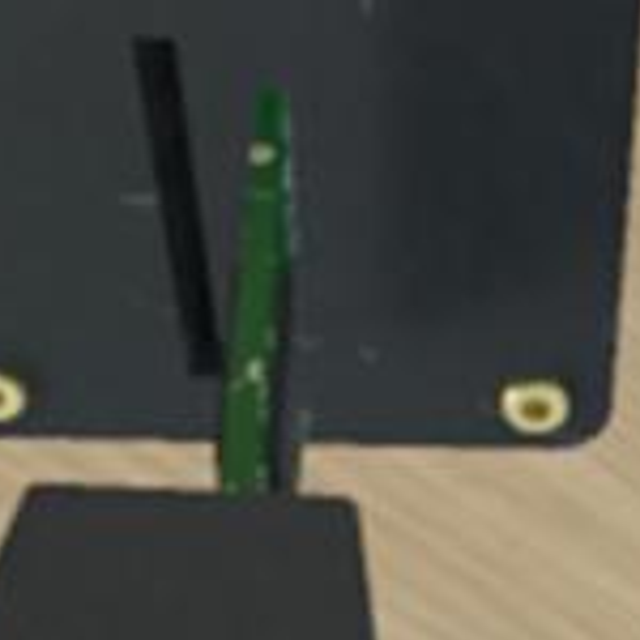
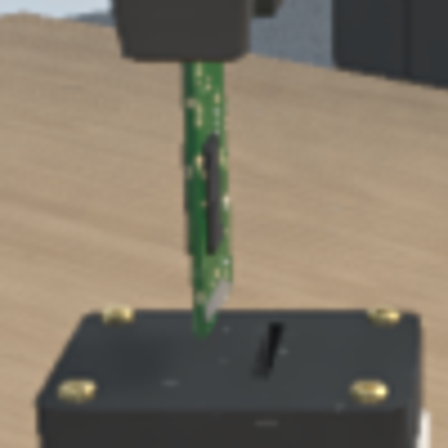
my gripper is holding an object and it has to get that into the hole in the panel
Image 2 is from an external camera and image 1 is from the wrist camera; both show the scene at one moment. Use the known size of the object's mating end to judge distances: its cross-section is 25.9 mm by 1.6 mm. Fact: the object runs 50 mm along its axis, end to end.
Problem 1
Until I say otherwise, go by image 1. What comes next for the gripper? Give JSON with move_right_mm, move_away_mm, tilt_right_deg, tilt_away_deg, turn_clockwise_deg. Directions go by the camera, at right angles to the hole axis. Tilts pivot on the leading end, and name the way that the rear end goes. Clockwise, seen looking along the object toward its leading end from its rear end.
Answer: {"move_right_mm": -6.6, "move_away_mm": 3.0, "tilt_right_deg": 0, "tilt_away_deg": 0, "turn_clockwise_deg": -2}
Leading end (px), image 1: (285, 266)
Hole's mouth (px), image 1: (182, 223)
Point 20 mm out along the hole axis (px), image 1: (153, 462)
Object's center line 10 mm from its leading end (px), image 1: (274, 387)
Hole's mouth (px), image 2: (268, 349)
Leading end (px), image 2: (214, 312)
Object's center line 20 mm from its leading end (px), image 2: (207, 161)
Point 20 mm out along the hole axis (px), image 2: (263, 201)
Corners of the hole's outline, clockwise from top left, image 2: (268, 322), (285, 322), (268, 377), (249, 377)
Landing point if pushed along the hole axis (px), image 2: (216, 352)
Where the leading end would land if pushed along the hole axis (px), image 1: (290, 203)
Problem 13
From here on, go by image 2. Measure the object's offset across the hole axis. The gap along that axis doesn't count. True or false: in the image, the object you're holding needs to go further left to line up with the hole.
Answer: False
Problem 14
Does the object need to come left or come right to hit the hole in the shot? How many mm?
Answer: Right, 7.2 mm
